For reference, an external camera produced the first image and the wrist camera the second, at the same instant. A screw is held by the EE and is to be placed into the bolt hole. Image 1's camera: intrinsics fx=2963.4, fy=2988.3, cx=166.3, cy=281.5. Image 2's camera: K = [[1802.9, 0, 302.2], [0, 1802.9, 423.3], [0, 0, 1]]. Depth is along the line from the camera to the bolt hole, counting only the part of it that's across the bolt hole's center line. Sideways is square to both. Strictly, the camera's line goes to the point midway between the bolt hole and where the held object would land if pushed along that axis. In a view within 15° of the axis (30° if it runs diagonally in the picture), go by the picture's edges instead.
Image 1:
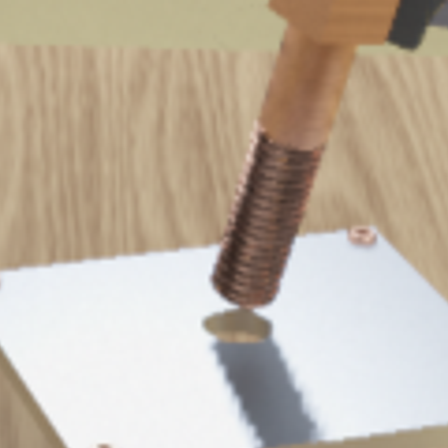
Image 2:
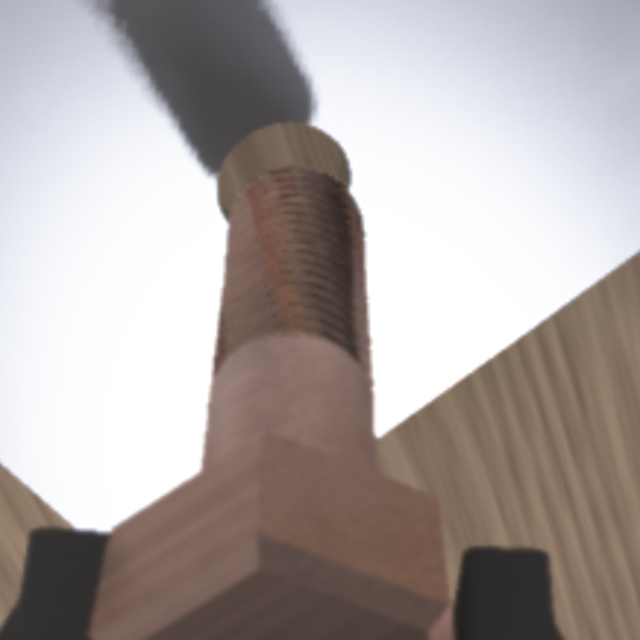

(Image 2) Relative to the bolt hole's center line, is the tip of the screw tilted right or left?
Right
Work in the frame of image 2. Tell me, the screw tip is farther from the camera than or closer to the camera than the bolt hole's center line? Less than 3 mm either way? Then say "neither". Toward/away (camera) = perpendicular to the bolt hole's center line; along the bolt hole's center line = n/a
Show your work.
Image 2: tip at [296, 228], bolt hole at [284, 185]
Image 1: tip at [243, 288], bolt hole at [237, 325]
Let g be the gap along the axis, d the offset away from image 2's camera, and s the offset to the right in image 2
s ≈ -0.7 mm
In image 2 it looks 5.0 mm out along the axis: 0.52 g + 0.86 d = 5.0
In image 1 it looks 8.1 mm out along the axis: 0.89 g + 0.45 d - 0.07 s = 8.1
Solving: g = 8.8 mm, d = 0.5 mm
Answer: neither
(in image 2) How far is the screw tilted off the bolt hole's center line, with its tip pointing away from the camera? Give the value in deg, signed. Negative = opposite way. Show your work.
Tip at [296, 228]
50 mm back along its center line: [289, 442]
If it were straight, that would be at [416, 498]
The difference has a component of 89.7 px closer to the camera
At about 8.44 px/mm, that's 89.7 / 8.44 = 10.6 mm
Its back end leans asin(10.6 / 50) = 12° that way, so its tip points farther from the camera
Answer: 12
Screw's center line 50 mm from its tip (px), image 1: [301, 103]
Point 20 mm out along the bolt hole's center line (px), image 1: [242, 243]
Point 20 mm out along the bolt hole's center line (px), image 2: [323, 273]
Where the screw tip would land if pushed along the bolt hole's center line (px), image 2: [280, 191]
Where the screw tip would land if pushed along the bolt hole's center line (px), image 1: [240, 324]
